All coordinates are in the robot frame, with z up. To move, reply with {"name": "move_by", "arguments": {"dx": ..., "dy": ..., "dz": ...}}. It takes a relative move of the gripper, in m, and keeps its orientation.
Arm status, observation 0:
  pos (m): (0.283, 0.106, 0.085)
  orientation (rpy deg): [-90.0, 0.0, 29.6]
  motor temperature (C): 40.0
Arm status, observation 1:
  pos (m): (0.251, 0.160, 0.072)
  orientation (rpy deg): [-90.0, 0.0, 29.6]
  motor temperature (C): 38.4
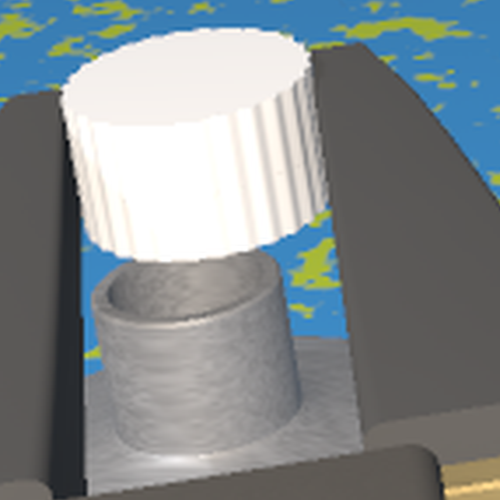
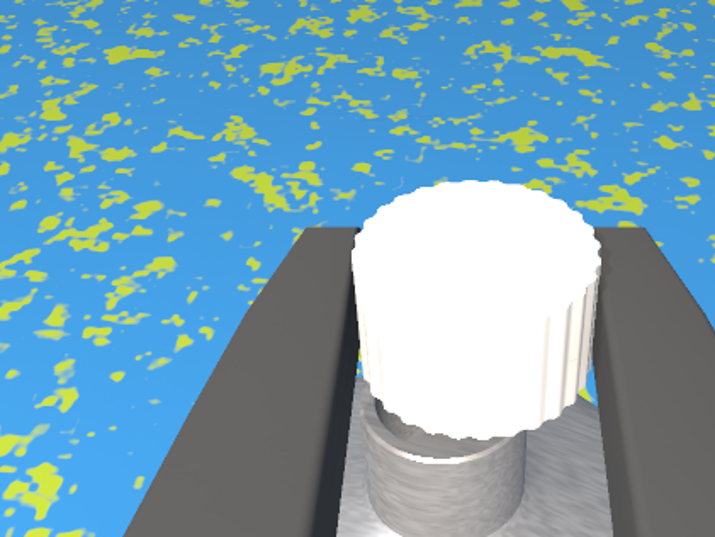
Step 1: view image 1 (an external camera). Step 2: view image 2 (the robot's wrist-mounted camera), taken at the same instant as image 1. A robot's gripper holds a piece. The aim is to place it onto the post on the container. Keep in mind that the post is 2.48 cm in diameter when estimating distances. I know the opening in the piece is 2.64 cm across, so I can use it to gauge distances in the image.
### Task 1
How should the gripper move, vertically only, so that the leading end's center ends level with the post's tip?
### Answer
{"name": "move_by", "arguments": {"dx": 0.000, "dy": 0.000, "dz": -0.011}}

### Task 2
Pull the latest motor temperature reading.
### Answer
38.4 C

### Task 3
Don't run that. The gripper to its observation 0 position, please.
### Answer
{"name": "move_by", "arguments": {"dx": 0.032, "dy": -0.054, "dz": 0.013}}
